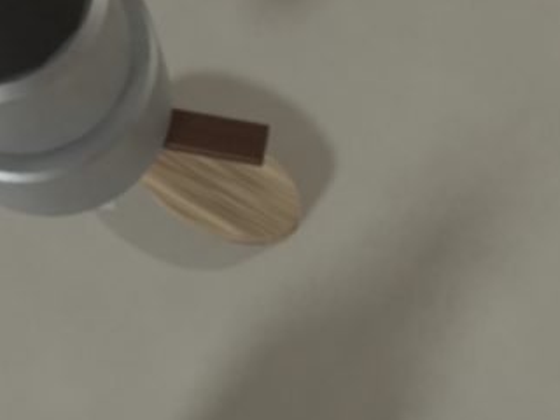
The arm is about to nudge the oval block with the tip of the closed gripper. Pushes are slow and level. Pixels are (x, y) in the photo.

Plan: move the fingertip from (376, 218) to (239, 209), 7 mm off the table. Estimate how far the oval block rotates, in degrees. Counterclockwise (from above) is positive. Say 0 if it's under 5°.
-19
